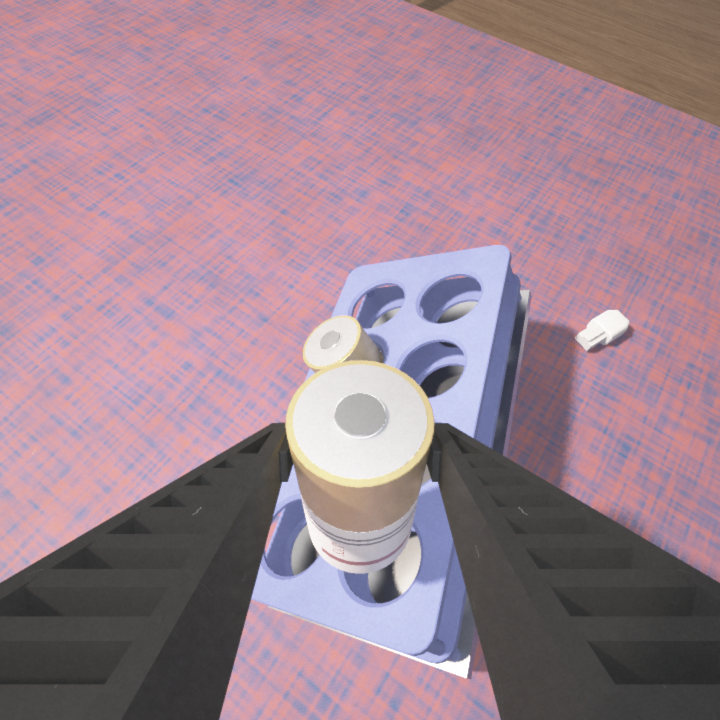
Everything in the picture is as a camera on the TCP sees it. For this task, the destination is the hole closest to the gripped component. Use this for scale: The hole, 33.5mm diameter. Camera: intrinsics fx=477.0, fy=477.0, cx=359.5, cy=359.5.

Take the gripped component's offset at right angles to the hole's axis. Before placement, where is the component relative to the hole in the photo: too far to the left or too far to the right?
It's too far to the right.
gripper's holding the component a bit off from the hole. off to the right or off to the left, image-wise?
to the right
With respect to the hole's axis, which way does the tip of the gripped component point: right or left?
left
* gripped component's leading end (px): x=360, y=519
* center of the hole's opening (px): x=378, y=554
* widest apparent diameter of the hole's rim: 92 px
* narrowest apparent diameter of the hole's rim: 77 px
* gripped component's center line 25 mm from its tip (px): x=360, y=486
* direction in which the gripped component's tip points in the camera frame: [0.00, 0.63, 0.77]
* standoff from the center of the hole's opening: 37.4 mm
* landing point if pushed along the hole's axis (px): x=406, y=553
